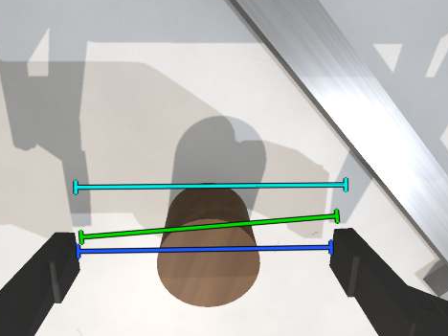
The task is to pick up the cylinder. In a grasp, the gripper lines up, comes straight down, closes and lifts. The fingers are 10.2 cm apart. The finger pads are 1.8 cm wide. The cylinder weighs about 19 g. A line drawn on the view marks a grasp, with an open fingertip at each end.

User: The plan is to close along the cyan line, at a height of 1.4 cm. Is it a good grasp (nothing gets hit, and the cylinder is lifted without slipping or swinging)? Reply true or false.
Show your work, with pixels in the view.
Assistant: Open fingertips: [75, 187] and [345, 184]
Way in: clear.
The fingers overlap it by 1.7 cm from their tips.
They only catch its edge, so the first finger pushes it aside.
Answer: false
